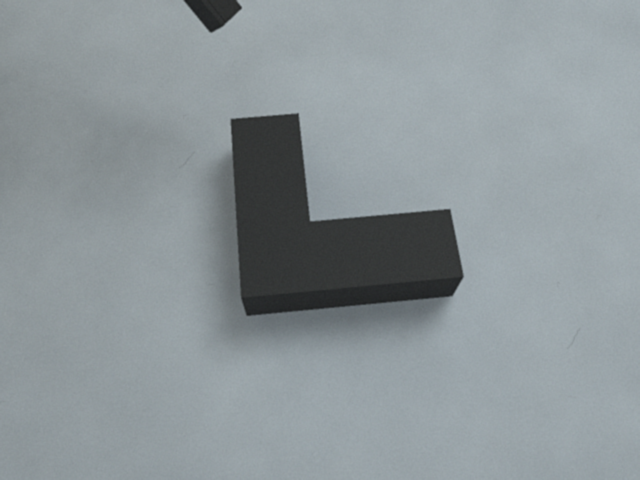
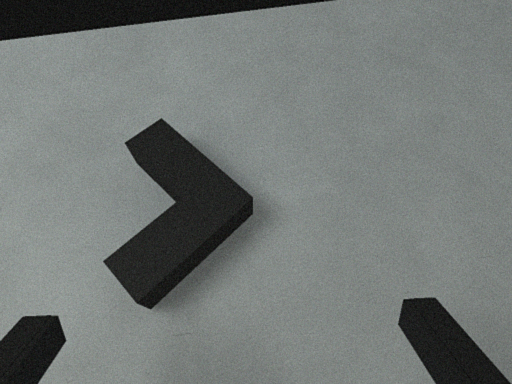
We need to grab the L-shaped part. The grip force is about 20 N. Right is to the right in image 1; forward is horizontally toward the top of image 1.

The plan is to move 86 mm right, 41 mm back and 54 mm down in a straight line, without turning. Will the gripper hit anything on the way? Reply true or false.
true
